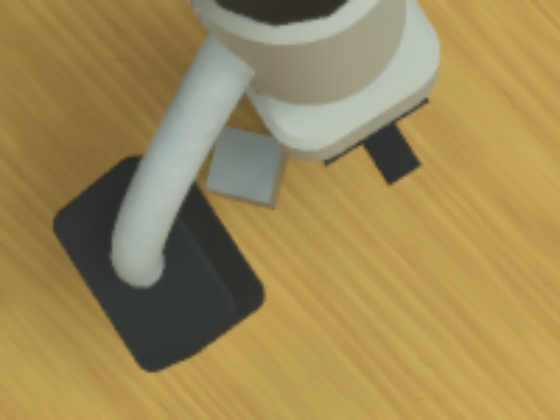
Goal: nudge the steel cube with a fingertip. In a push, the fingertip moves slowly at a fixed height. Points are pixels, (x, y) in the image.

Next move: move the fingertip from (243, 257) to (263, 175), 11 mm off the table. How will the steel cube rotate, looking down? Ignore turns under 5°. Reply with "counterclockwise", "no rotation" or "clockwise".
counterclockwise
